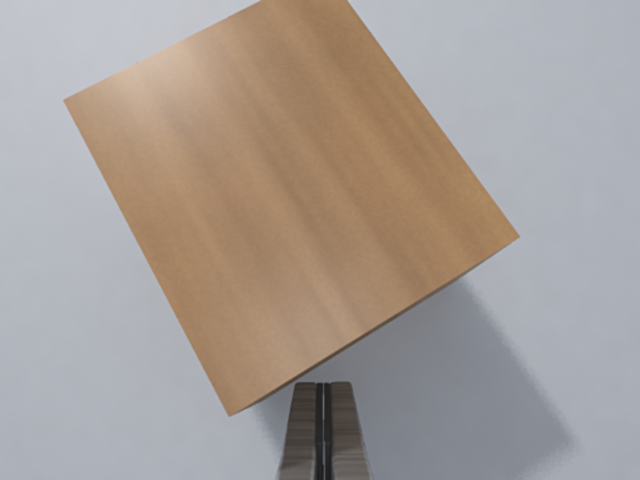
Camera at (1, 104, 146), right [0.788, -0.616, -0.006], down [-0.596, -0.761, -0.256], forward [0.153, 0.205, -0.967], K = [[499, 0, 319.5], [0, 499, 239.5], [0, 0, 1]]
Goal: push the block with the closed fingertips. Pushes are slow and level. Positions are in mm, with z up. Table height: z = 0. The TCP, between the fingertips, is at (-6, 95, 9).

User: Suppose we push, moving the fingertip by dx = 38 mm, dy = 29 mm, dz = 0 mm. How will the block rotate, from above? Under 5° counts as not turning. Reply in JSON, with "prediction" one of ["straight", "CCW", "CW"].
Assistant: {"prediction": "CCW"}

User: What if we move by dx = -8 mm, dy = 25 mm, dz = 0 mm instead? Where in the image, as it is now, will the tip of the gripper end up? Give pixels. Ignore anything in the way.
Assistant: (243, 360)
